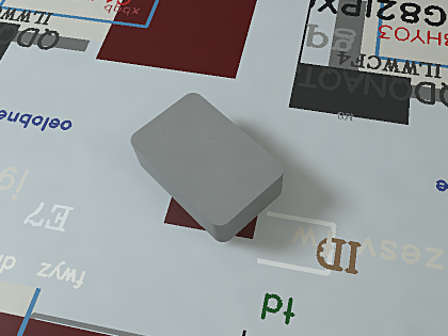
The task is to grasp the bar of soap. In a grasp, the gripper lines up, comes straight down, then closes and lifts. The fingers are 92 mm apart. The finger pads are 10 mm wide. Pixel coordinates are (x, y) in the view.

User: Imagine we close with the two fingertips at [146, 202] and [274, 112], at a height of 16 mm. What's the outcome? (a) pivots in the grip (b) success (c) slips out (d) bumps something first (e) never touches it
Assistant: b
